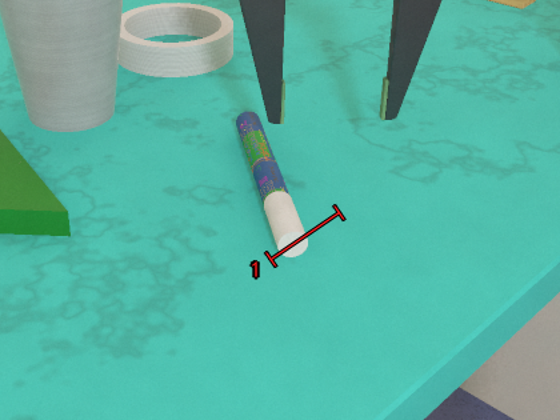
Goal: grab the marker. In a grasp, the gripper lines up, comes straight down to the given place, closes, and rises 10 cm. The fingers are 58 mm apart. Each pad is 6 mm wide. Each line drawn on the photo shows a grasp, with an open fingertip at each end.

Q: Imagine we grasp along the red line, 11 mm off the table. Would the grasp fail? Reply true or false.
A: true
